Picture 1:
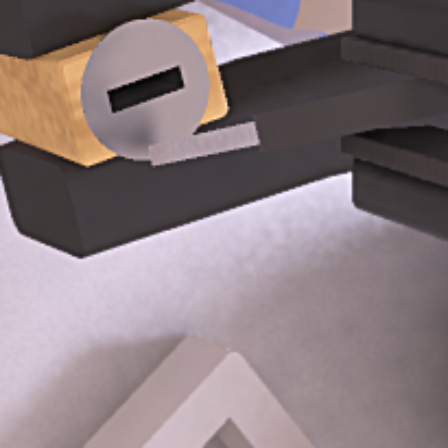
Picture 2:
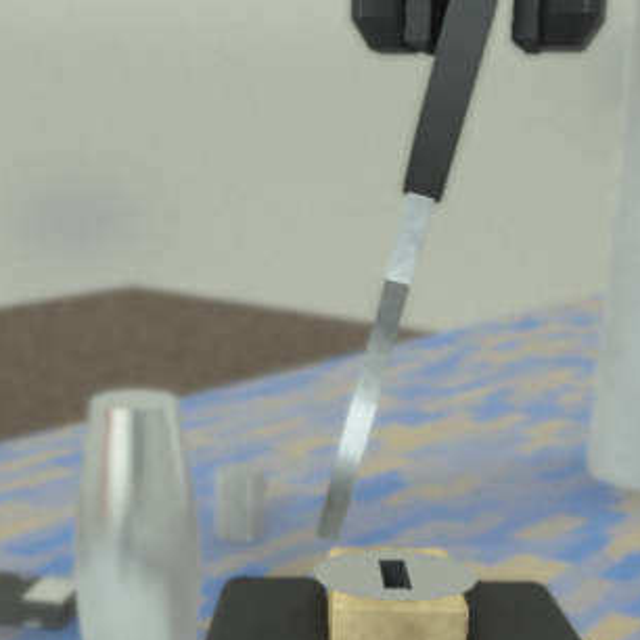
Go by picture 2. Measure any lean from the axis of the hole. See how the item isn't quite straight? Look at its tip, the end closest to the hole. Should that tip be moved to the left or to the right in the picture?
Right
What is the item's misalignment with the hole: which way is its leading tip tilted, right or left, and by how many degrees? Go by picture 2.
Left, 13 degrees
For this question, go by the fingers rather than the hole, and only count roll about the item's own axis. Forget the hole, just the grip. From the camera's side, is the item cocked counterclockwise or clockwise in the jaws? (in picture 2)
counterclockwise
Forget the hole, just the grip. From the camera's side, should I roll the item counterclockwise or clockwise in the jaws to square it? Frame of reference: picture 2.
clockwise
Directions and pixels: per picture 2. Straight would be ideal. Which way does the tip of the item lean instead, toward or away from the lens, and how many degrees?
Away from the lens, 4°
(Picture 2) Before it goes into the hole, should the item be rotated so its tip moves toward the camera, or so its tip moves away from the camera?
It should be rotated so its tip moves toward the camera.
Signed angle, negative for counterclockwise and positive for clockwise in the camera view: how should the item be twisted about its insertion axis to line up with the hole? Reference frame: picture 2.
-7°
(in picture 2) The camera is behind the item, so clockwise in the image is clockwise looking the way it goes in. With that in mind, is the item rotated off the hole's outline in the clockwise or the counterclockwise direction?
It's rotated off in the clockwise direction.
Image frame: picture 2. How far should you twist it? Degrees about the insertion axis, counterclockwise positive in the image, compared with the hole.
+7
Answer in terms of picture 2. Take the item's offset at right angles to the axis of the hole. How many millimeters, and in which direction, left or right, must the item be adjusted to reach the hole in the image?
5.6 mm, right
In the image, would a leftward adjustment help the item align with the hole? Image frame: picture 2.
No
